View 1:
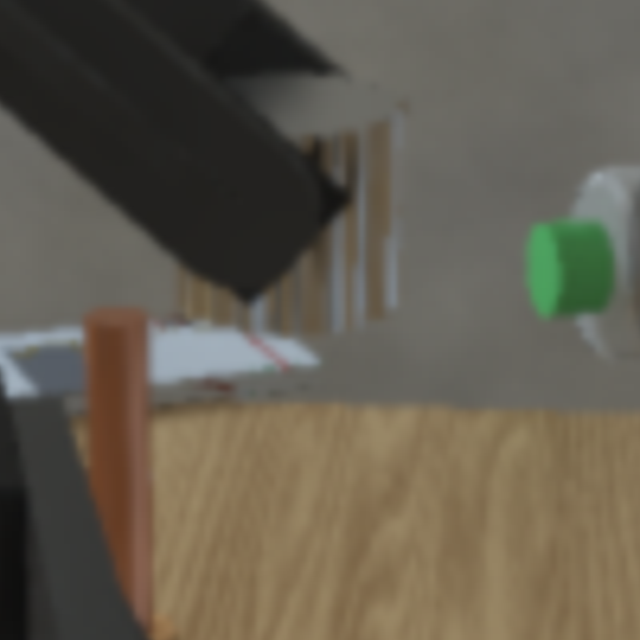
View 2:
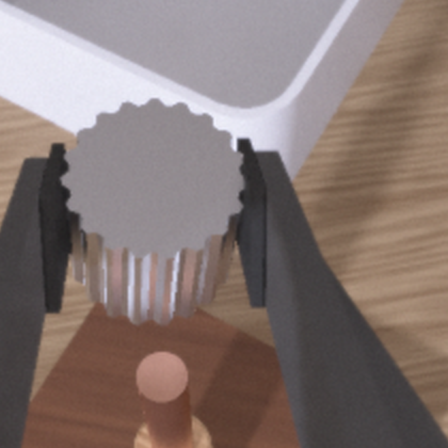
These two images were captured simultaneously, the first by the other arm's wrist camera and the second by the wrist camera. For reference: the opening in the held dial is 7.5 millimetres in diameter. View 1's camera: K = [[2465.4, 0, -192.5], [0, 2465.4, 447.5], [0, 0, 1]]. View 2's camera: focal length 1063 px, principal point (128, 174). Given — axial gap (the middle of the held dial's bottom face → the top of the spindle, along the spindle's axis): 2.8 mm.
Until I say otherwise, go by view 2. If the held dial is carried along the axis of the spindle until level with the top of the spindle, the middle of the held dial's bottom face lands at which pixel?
(151, 257)
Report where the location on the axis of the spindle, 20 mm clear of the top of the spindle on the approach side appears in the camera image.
(153, 324)
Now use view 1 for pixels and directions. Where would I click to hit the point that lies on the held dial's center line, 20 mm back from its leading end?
(287, 115)
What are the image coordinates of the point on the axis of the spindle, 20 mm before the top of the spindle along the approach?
(114, 135)
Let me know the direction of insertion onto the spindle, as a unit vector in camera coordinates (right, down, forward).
[0.06, 0.94, 0.33]
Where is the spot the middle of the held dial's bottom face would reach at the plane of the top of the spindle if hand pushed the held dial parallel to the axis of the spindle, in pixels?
(284, 322)
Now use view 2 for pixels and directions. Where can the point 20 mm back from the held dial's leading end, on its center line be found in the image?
(154, 180)
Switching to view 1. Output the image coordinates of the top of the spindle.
(116, 315)
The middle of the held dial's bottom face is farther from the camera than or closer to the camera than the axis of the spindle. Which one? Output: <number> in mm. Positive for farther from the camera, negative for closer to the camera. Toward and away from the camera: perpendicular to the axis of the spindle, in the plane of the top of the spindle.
-3.3
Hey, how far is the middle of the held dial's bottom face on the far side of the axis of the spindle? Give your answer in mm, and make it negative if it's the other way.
-3.3
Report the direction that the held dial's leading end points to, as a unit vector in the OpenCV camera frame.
[0.07, 0.91, 0.41]
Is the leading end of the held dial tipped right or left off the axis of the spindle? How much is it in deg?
0°
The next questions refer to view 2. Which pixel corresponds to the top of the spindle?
(161, 376)
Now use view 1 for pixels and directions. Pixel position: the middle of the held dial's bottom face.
(284, 297)
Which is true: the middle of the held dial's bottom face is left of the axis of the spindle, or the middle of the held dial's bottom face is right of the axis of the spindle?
right
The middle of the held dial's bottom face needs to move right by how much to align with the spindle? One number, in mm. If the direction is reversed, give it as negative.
-17.9
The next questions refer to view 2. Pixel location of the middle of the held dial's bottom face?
(150, 249)
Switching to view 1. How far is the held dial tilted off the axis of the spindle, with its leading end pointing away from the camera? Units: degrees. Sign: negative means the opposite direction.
5
